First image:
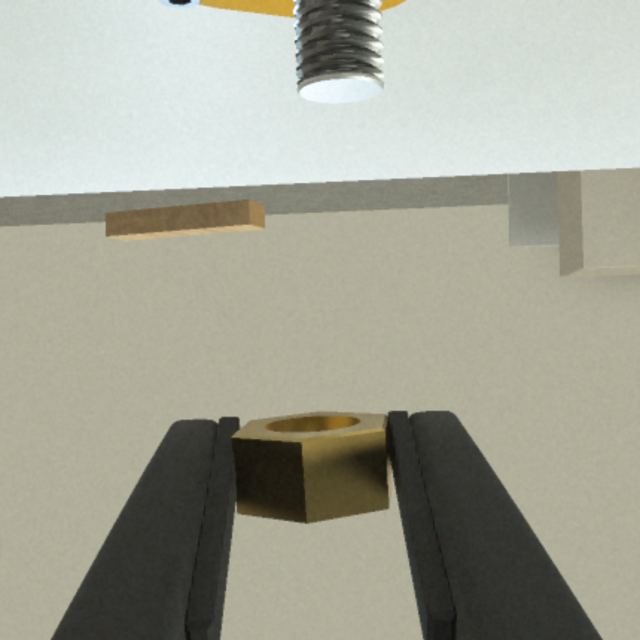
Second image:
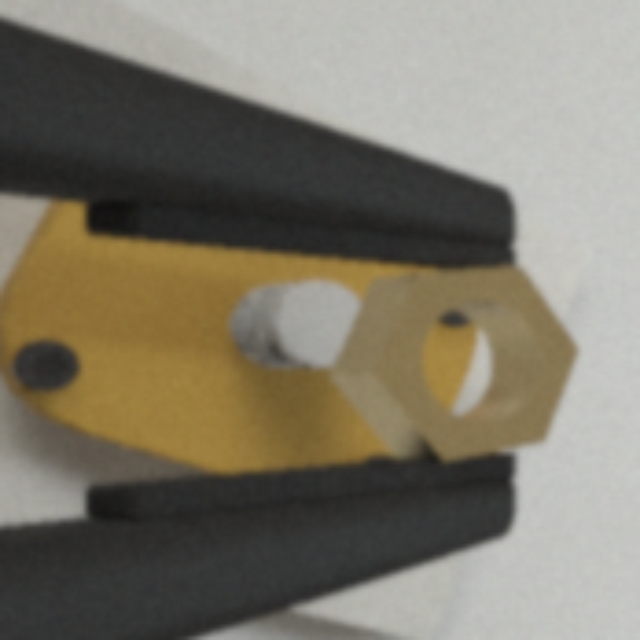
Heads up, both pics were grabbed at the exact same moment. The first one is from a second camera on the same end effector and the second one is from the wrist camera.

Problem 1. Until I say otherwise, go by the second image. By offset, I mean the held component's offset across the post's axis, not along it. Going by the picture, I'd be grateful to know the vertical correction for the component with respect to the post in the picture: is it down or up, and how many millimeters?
Up, 4 mm

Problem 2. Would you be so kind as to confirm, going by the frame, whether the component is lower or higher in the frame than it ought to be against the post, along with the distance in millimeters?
Lower, 4 mm

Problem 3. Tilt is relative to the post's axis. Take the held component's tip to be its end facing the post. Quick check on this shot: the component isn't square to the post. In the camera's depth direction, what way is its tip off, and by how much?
Toward the camera, 5°

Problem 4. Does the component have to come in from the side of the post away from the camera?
No

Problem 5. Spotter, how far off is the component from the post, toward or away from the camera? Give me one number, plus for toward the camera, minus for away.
+2 mm
